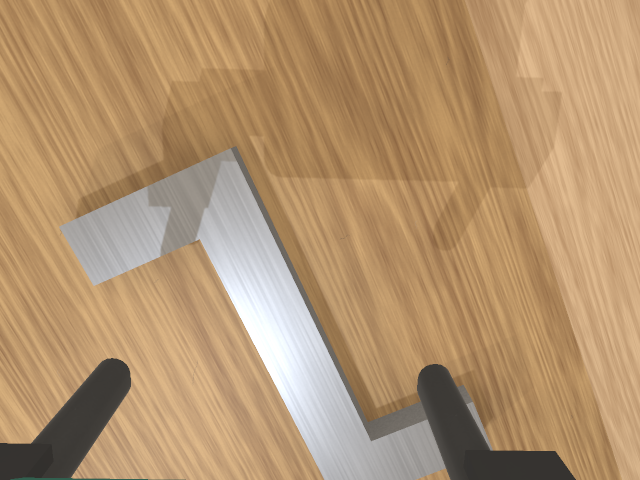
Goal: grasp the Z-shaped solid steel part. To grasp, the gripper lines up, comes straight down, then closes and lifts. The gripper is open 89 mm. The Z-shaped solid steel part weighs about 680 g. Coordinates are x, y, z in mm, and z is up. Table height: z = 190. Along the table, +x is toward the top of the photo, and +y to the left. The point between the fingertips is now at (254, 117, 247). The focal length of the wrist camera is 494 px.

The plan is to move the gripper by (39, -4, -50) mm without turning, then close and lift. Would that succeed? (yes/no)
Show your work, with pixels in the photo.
Open fingertips: (179, 222) and (407, 227)
Their height above the table: 7 mm
Way in: a finger hits the Z-shaped solid steel part at (171, 213).
Answer: no

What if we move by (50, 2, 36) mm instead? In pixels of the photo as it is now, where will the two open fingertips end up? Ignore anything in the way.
(41, 256) and (455, 265)

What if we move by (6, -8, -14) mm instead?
(168, 340) and (433, 345)

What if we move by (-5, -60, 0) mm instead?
(324, 392) and (605, 396)

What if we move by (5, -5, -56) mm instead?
(189, 298) and (401, 302)
